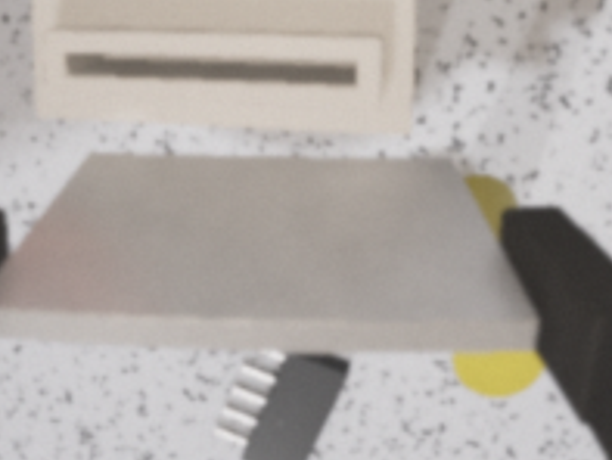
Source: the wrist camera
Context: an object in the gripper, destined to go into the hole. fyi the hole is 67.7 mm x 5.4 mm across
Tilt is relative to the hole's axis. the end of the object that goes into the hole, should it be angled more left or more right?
right
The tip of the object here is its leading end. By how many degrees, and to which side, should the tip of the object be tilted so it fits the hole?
8° to the right
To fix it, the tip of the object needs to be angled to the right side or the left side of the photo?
It needs to be angled to the right side.
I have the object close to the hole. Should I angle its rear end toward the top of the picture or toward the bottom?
Top
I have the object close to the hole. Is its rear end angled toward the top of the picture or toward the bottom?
Bottom
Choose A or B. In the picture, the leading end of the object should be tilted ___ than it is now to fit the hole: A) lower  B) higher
A
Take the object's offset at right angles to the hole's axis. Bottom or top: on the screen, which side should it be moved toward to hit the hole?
top
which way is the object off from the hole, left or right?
right
